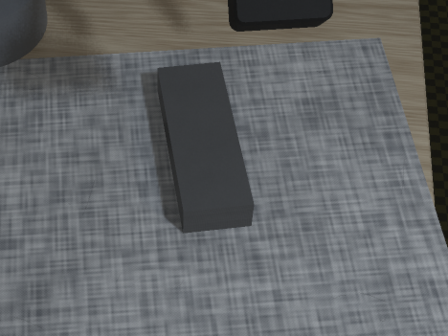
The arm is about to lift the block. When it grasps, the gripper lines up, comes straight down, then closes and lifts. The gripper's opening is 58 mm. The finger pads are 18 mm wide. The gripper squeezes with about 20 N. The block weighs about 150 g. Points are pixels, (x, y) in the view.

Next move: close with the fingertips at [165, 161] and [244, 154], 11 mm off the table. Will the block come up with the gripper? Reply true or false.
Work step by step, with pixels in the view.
Way in: clear.
The fingers overlap it by 14 mm from their tips.
Width at the pads: 48 mm
Once gripped, the pads press on it head-on.
Weight: about 150 g
Center of mass: [202, 143], 13 mm horizontally from the middle of where it's gripped
The pads can hold that.
Answer: true
